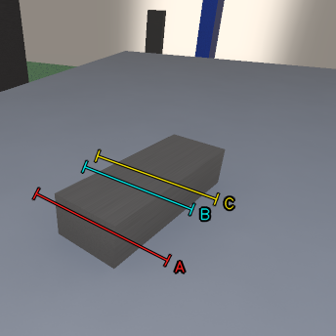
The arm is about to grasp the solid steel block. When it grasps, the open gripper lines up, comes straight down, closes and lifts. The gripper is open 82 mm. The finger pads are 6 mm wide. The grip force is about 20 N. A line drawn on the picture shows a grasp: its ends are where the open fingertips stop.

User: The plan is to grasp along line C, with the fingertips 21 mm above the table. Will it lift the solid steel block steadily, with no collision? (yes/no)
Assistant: yes
